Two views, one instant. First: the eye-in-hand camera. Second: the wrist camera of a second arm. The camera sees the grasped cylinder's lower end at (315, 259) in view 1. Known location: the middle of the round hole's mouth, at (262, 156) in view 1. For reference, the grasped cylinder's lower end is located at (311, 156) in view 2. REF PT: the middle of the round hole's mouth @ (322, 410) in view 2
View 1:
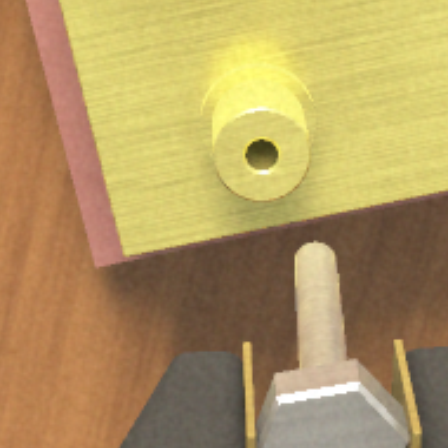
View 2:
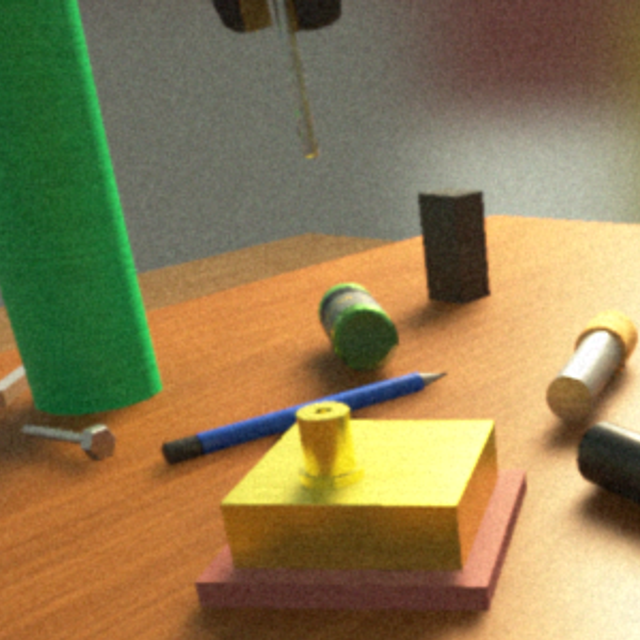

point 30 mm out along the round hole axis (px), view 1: (269, 219)
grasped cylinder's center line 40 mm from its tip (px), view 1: (328, 429)
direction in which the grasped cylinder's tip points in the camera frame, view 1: [0.00, -0.35, 0.94]
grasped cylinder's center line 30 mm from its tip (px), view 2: (288, 34)
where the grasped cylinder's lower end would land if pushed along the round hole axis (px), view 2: (347, 401)
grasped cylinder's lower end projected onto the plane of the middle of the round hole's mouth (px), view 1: (285, 98)

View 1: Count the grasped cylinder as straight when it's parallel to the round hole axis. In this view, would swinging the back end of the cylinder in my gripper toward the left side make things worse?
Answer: Yes

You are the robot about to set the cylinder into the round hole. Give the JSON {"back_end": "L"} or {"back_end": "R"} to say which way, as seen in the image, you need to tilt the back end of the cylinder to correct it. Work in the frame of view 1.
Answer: {"back_end": "R"}

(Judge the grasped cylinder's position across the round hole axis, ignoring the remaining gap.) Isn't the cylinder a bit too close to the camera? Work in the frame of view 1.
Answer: Yes

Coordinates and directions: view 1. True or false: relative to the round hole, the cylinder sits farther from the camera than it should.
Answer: False

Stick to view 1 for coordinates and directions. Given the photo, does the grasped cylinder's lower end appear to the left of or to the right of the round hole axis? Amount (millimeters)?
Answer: right, 4.9 mm

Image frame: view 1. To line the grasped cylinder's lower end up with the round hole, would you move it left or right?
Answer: left

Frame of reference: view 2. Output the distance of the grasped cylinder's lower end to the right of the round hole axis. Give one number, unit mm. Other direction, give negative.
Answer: +8.0
